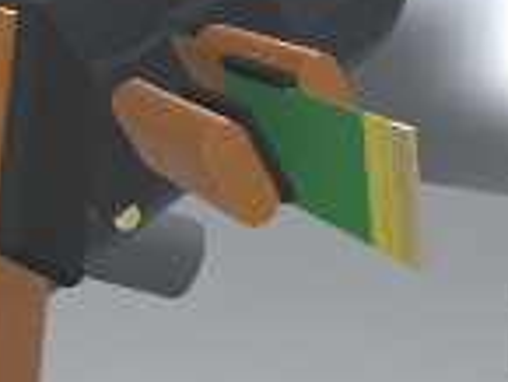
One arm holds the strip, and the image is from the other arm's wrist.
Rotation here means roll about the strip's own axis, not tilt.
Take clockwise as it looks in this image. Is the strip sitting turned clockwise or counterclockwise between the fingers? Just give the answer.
clockwise
